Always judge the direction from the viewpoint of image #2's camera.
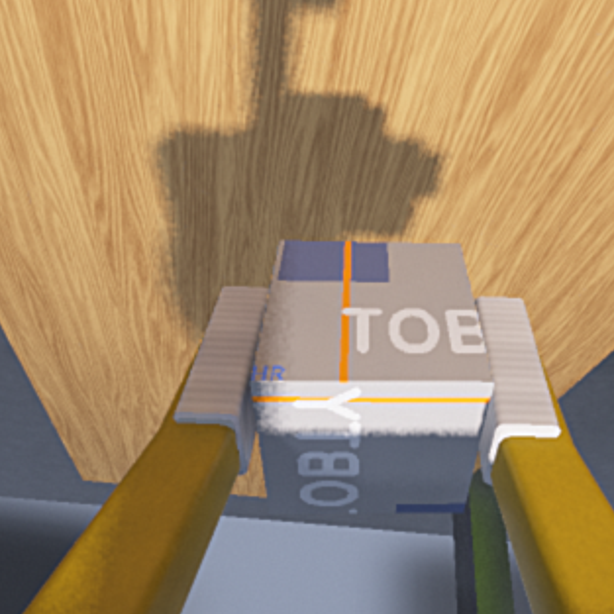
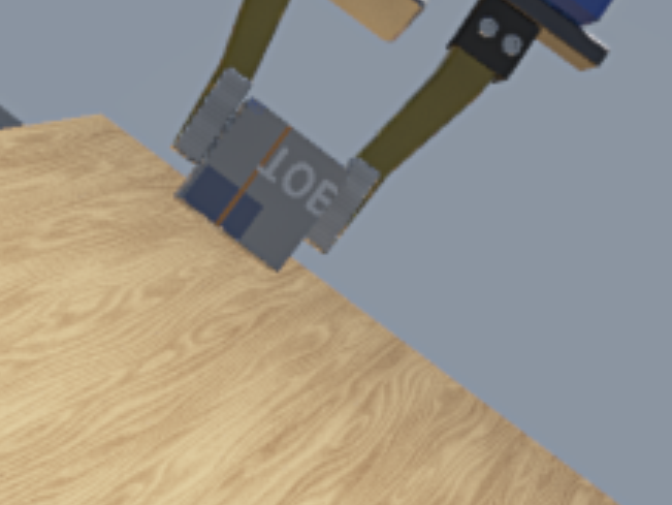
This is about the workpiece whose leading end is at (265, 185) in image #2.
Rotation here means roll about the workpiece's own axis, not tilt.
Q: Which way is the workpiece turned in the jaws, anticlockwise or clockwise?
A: Clockwise
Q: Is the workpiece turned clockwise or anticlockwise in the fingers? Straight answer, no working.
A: Clockwise
